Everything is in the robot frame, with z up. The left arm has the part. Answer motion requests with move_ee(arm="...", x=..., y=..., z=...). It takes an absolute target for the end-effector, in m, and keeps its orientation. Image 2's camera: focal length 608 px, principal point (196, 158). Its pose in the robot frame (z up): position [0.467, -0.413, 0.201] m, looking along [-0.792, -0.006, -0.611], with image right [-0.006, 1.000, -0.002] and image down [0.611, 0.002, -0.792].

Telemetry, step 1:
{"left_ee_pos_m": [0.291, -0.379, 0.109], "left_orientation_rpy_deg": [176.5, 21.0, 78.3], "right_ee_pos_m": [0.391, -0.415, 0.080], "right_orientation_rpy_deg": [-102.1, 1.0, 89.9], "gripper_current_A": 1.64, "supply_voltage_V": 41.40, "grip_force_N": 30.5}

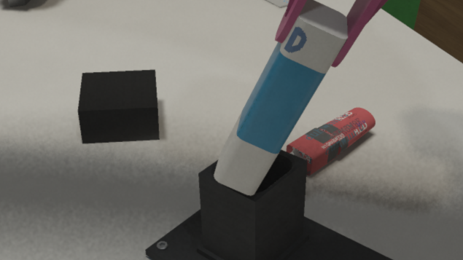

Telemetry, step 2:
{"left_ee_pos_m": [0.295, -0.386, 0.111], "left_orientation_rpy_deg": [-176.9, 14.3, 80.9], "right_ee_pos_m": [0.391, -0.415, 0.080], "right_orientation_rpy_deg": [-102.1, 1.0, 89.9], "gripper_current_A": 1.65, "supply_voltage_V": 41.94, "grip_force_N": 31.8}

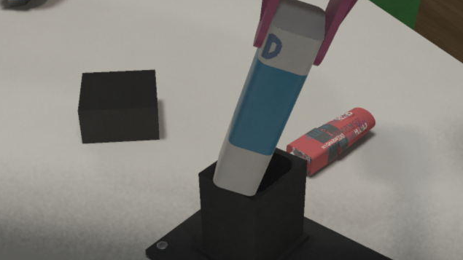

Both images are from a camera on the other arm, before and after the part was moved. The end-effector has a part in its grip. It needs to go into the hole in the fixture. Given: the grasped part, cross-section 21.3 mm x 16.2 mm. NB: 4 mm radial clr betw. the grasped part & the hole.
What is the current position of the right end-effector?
[0.391, -0.415, 0.080]
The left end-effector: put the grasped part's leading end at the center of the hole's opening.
move_ee(arm="left", x=0.281, y=-0.379, z=0.102)
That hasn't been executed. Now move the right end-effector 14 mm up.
move_ee(arm="right", x=0.391, y=-0.415, z=0.094)
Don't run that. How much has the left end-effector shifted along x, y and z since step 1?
[0.004, -0.007, 0.002]
